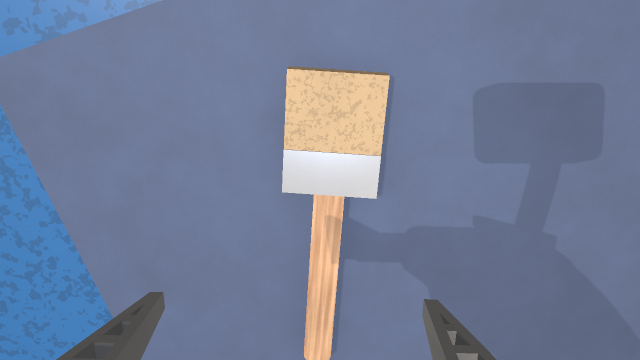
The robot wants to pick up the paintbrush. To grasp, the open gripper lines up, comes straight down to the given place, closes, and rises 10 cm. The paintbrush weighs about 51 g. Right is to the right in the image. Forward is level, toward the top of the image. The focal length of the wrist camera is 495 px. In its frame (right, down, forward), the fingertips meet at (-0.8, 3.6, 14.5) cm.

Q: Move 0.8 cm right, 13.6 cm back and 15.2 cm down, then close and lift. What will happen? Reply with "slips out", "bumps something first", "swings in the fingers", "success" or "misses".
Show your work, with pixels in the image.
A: Open fingertips: (269, 346) and (382, 349)
Their height above the table: 0.6 cm
Way in: clear.
The fingers overlap it by 0.6 cm from their tips.
Width at the pads: 1.7 cm
Once gripped, the pads press on it head-on.
Weight: about 51 g
Center of mass: (329, 193), 11.2 cm horizontally from the middle of where it's gripped
The pads can hold that.
Answer: success

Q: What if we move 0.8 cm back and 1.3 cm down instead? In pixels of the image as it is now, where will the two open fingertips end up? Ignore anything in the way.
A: (179, 297) and (414, 303)

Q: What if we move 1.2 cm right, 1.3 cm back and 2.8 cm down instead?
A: (226, 287) and (440, 293)

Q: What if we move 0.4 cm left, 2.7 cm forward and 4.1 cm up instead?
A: (62, 300) and (444, 310)
